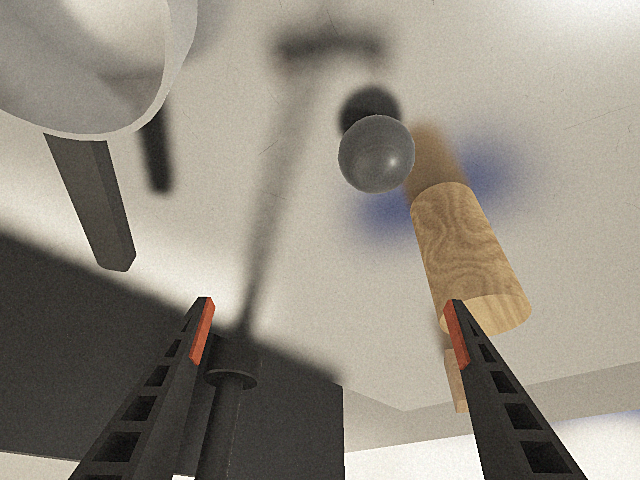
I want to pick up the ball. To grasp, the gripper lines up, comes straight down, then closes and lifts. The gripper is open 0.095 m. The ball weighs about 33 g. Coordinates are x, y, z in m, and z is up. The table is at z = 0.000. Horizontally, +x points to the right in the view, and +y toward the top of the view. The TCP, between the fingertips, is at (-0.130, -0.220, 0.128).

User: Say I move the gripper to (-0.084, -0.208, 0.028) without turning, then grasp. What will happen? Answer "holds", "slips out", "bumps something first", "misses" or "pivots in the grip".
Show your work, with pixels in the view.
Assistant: Open fingertips: (325, 150) and (484, 149)
Their height above the table: 0.028 m
Way in: clear.
The fingers overlap it by 0.020 m from their tips.
Width at the pads: 0.045 m
Once gripped, the pads press on it about 15° from head-on.
Weight: about 33 g
Center of mass: (375, 155), 0.006 m horizontally from the middle of where it's gripped
The pads can hold that.
Answer: holds

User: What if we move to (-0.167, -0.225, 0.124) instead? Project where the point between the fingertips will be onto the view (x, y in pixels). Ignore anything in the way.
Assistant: (242, 300)

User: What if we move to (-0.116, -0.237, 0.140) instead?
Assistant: (358, 351)
